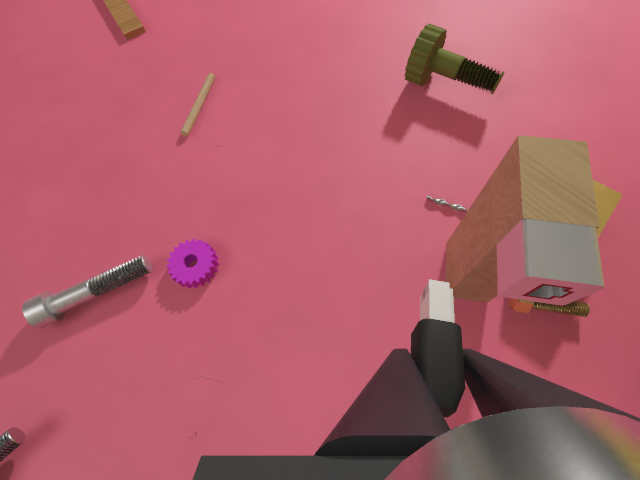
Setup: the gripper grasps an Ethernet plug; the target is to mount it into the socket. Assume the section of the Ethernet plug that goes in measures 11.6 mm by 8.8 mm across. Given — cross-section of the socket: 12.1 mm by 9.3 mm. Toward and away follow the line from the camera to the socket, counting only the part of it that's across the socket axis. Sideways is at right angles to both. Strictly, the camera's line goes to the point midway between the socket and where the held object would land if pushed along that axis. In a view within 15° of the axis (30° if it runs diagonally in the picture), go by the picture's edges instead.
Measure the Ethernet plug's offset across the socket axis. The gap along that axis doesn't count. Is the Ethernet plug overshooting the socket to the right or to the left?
left
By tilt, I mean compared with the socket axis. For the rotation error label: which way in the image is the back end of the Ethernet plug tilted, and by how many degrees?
Right, 5.1°
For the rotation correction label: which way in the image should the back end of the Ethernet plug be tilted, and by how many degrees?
Left, 5.1°
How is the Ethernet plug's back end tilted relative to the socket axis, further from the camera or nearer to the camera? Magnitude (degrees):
13.0° nearer
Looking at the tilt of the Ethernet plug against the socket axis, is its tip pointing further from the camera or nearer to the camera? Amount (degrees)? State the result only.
13.0° further
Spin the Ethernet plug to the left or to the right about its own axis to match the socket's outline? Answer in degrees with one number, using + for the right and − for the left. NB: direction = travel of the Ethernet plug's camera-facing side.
-2.9
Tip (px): (434,289)
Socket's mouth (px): (546,291)
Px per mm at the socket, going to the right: 3.5
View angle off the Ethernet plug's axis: 58.8°
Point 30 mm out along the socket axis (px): (553,386)
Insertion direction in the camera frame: [0.17, -0.91, 0.39]
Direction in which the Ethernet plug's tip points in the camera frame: [0.17, -0.78, 0.60]
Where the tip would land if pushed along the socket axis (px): (434,276)
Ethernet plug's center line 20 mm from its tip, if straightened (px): (431,349)
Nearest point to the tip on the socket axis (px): (547,305)
